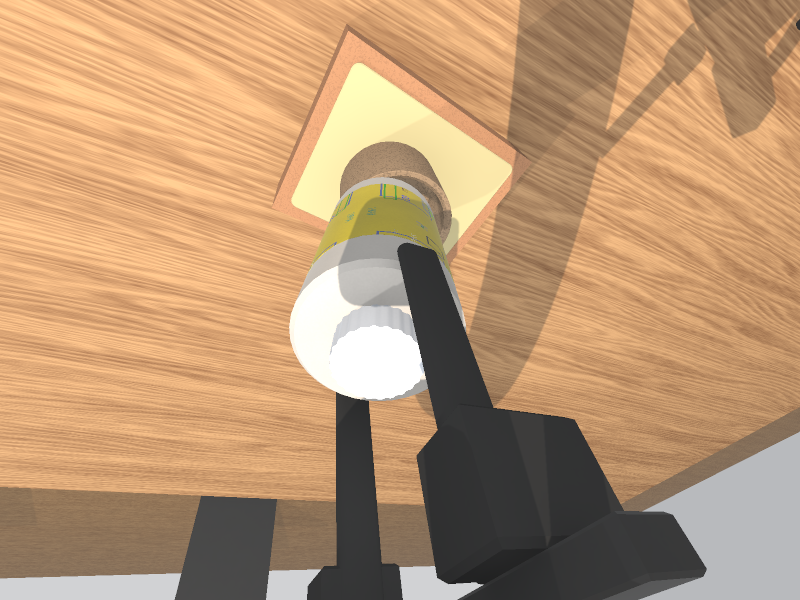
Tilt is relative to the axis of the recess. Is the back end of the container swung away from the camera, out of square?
No
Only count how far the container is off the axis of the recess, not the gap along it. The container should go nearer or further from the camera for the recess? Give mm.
Further, 10.4 mm.
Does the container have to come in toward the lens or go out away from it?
out
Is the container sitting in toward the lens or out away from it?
in
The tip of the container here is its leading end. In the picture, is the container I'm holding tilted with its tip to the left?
No
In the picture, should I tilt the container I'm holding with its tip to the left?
Yes
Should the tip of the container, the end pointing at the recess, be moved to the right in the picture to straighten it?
No
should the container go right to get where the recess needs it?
yes
